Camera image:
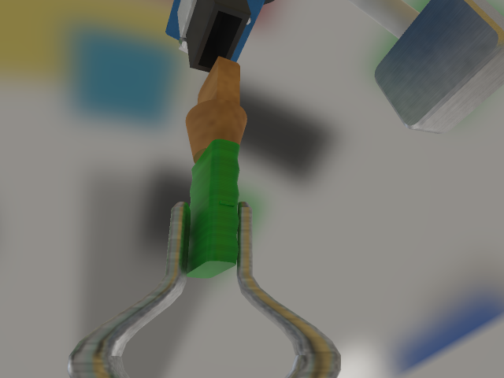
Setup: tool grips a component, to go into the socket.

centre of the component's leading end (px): (218, 76)
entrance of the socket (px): (219, 42)
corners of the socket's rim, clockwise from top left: (218, 10), (242, 18), (219, 70), (197, 64)
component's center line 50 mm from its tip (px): (211, 230)
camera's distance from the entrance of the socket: 11.4 cm
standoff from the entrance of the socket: 3 mm
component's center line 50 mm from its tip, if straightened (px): (244, 213)
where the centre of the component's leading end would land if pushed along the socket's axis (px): (217, 70)
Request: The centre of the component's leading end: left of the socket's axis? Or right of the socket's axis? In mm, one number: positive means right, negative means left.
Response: -2
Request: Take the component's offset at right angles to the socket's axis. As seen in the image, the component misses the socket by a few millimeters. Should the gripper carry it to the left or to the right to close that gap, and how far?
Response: To the right, 2 mm
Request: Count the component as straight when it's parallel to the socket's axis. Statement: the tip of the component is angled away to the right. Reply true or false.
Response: true
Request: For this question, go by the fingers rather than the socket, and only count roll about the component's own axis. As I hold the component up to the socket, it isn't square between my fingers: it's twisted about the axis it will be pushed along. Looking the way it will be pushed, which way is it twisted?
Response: Clockwise
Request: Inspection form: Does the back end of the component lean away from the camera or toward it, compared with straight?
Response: The back end leans 8° away from the camera.
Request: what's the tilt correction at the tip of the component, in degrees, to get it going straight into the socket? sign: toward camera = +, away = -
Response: -8°
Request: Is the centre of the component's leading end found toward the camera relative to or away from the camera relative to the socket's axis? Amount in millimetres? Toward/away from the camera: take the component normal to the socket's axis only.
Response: away, 9 mm
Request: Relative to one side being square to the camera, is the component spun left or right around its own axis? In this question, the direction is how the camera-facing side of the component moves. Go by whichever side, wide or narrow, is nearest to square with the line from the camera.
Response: right
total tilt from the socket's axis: 13°
